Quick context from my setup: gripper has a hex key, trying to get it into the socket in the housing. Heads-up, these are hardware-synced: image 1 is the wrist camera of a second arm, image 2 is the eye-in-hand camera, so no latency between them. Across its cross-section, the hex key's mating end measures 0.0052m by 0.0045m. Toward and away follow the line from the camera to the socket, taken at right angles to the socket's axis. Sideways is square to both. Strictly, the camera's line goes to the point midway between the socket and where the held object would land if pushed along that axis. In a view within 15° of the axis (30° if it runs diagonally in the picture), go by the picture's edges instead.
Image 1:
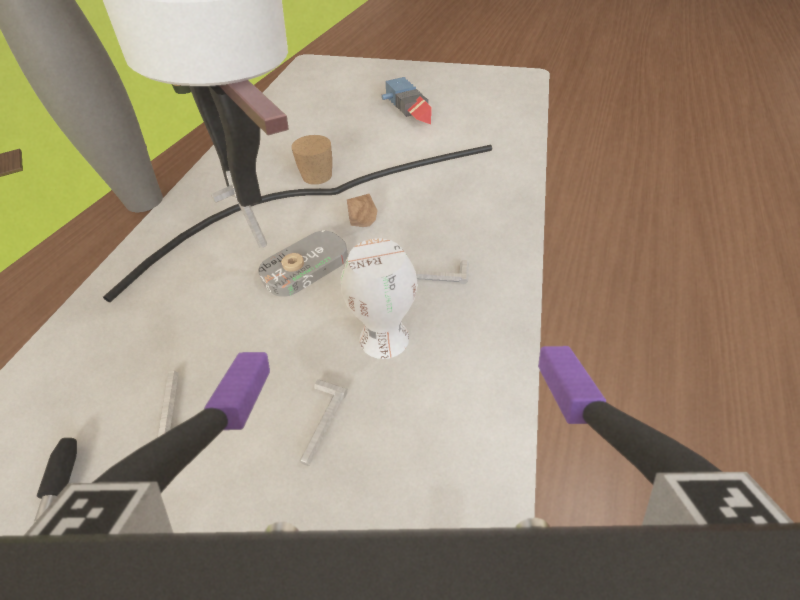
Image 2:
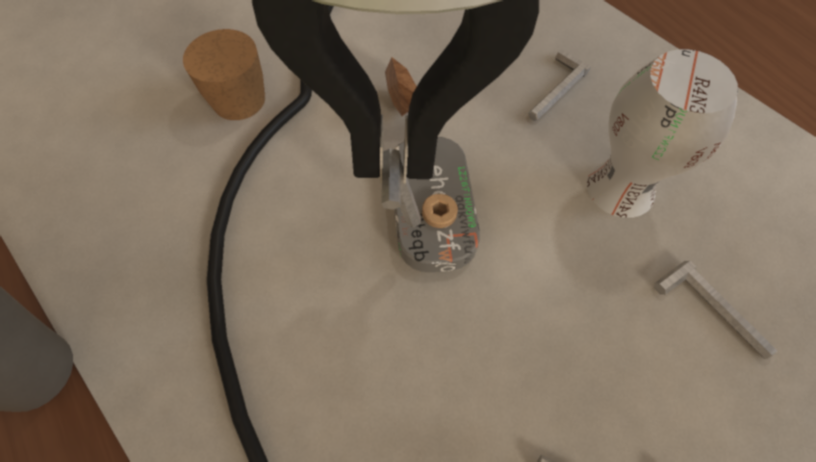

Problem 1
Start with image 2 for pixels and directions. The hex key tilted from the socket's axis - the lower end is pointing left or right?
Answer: Right

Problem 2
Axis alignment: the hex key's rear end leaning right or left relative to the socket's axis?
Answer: Left

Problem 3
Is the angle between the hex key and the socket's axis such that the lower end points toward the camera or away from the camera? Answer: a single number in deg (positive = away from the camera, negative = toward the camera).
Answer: 4

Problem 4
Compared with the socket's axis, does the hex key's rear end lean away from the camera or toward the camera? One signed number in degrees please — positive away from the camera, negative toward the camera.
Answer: -4

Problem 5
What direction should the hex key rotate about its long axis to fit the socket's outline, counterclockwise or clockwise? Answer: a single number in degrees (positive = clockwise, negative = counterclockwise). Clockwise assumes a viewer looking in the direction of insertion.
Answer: -6

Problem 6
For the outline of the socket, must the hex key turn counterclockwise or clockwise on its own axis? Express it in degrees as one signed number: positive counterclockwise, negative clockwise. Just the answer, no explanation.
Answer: 6

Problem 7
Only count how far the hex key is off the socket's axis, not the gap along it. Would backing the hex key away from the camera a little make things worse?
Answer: No

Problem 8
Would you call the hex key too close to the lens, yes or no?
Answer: Yes
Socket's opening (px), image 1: (292, 259)
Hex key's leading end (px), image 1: (263, 245)
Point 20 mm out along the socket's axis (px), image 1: (284, 233)
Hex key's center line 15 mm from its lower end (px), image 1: (253, 223)
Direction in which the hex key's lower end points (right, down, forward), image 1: [0.17, 0.72, 0.67]
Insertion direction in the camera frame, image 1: [0.03, 0.66, 0.75]
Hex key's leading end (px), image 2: (413, 221)
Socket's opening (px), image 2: (439, 208)
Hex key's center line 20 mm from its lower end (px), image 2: (402, 191)
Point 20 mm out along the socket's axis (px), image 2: (443, 176)
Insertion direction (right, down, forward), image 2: [0.00, 0.47, 0.88]
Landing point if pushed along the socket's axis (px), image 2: (413, 235)
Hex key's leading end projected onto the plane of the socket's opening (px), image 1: (268, 259)

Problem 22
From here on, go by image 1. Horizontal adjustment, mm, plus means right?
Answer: 13 mm

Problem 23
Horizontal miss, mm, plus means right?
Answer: -13 mm
